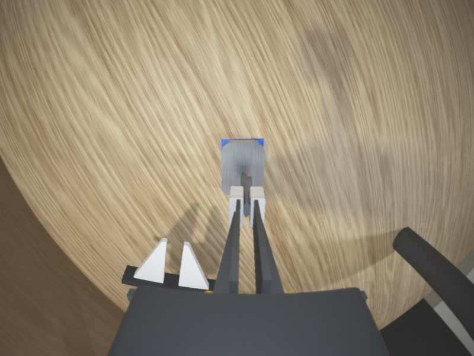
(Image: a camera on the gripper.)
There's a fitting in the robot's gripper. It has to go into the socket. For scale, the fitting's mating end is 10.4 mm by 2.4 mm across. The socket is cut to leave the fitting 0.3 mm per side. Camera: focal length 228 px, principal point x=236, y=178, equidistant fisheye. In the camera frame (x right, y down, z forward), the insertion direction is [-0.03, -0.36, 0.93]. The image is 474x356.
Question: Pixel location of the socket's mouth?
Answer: x=243, y=176
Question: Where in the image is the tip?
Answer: x=245, y=176
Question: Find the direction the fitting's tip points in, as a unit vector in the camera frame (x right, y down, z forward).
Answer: [0.02, -0.37, 0.93]
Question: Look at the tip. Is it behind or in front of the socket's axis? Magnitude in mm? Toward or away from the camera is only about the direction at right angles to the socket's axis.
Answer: 0 mm
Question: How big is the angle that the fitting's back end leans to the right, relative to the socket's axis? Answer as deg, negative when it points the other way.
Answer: -3
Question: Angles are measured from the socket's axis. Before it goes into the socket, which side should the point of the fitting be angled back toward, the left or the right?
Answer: It should be angled back toward the left.
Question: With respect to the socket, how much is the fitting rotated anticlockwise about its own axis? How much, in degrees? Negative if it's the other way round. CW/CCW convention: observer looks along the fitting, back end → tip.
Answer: 0
